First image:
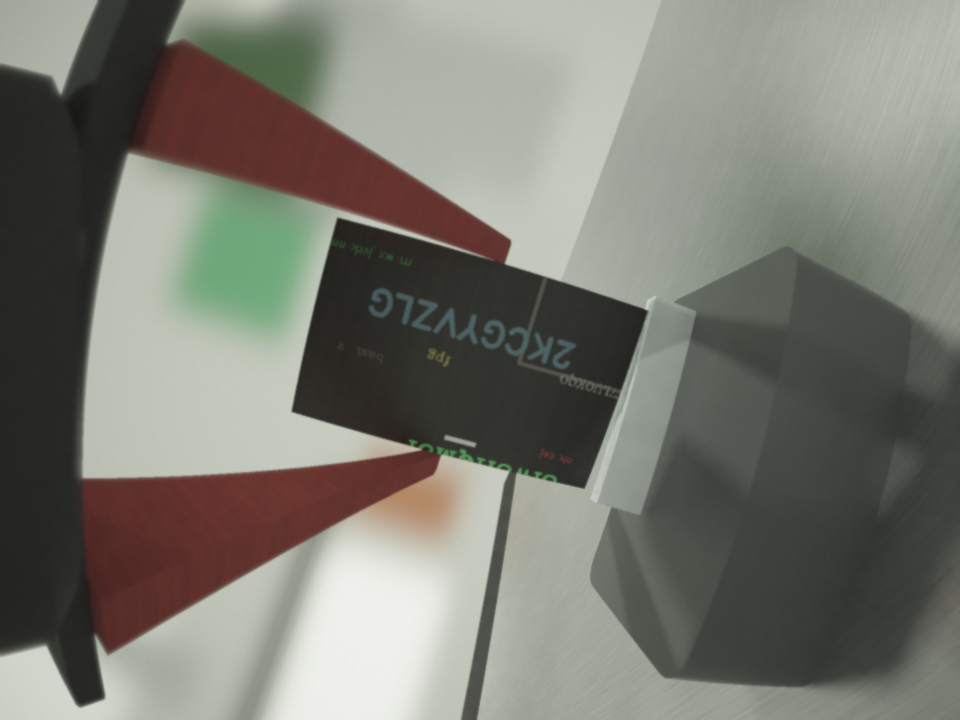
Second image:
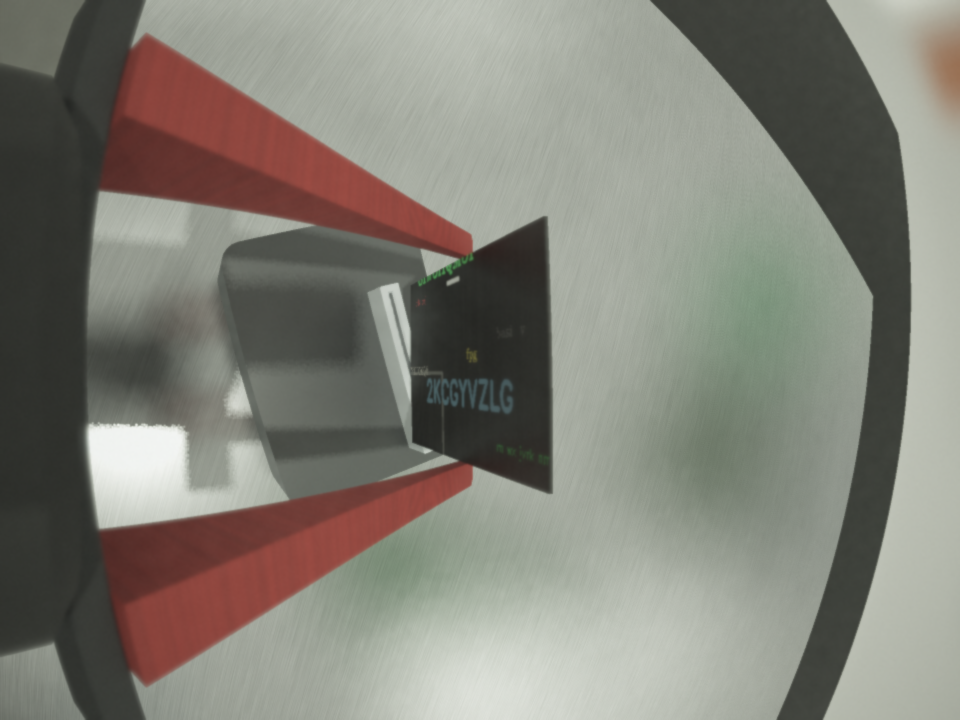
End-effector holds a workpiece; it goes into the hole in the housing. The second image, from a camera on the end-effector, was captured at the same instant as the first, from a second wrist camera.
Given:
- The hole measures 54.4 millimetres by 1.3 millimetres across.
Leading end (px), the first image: [616, 402]
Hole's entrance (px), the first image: [625, 397]
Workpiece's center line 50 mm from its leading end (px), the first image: [442, 354]
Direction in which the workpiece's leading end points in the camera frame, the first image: [0.96, 0.27, 0.11]
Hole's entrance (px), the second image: [410, 369]
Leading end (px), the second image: [411, 363]
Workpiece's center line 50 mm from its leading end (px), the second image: [472, 359]
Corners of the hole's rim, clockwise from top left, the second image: [390, 296], [393, 295], [431, 439], [428, 441]
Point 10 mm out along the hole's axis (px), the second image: [422, 369]
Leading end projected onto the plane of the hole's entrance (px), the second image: [409, 363]
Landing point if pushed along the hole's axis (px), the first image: [623, 404]

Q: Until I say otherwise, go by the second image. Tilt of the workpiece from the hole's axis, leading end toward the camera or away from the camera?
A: Away

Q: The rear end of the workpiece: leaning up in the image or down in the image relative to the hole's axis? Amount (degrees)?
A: Up, 1 degree

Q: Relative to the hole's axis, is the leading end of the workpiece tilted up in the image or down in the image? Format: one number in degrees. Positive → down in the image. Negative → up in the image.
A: 1

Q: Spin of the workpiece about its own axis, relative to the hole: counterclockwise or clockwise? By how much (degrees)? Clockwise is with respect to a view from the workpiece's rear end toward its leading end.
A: Clockwise, 16 degrees

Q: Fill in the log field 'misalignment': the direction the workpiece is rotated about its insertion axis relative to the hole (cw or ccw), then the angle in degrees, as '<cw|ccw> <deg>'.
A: cw 16

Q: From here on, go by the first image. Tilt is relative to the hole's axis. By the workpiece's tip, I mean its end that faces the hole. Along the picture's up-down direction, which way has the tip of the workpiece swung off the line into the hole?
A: Upward

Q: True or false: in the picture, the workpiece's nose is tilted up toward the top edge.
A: True
